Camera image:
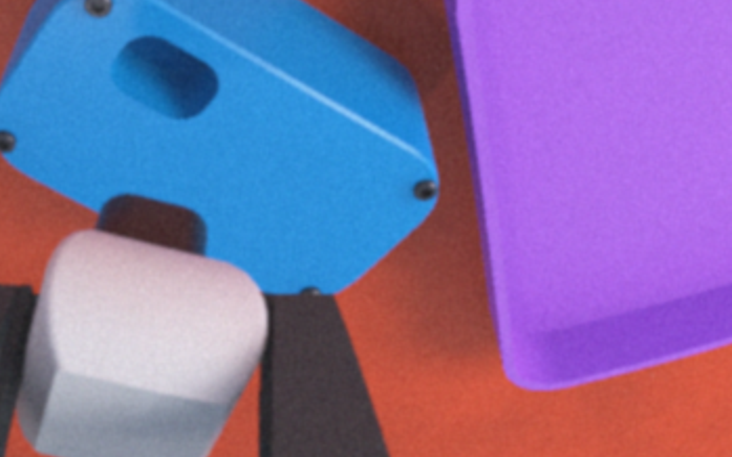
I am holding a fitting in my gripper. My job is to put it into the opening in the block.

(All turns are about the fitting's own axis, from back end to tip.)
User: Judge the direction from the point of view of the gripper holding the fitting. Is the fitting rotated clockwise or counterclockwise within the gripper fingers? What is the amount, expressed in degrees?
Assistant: 19° clockwise
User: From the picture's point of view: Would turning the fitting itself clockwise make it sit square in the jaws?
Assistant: No
